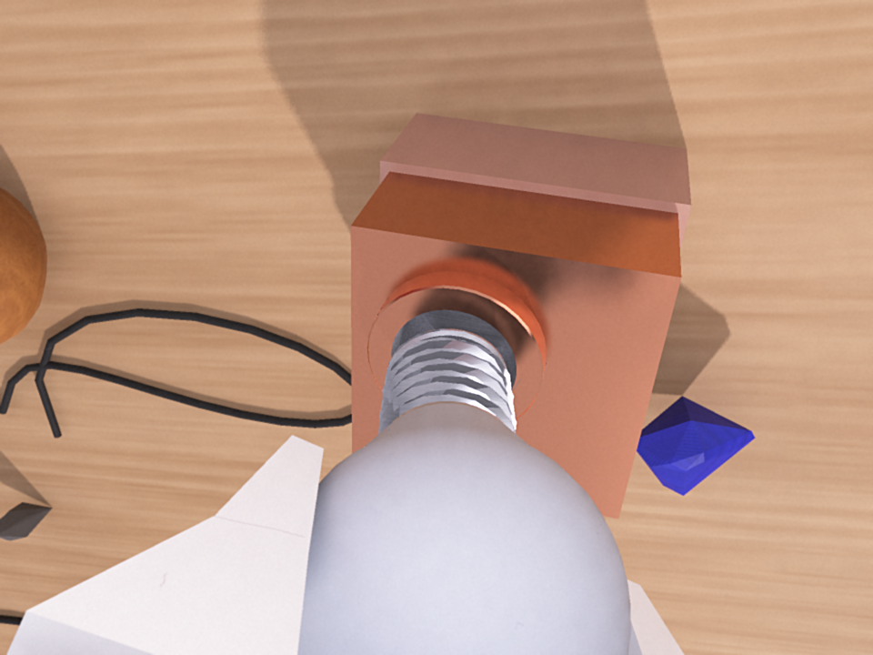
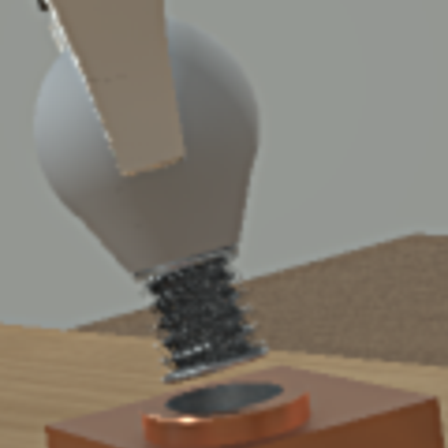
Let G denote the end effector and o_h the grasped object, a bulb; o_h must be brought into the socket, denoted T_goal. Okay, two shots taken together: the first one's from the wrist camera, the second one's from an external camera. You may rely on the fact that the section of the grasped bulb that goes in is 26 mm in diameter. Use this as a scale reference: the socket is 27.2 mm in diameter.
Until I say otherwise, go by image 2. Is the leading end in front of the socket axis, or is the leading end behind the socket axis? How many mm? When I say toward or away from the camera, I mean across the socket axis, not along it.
in front, 0.4 mm
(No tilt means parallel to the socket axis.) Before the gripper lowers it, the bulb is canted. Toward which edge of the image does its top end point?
Left
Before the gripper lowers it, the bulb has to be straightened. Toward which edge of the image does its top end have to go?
Right
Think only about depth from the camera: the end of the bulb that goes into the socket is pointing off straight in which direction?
Toward the camera
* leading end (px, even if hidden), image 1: (447, 378)
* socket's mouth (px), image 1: (452, 364)
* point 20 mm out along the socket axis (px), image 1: (431, 424)
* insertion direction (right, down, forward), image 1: [0.22, -0.54, 0.81]
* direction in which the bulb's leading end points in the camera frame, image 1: [0.01, -0.52, 0.86]
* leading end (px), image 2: (216, 370)
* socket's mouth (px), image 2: (223, 397)
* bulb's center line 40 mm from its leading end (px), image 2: (167, 199)
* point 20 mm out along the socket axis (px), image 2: (212, 310)
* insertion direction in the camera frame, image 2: [0.13, 0.99, 0.08]
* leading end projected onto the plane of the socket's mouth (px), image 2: (220, 397)
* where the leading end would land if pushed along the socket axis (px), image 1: (453, 361)
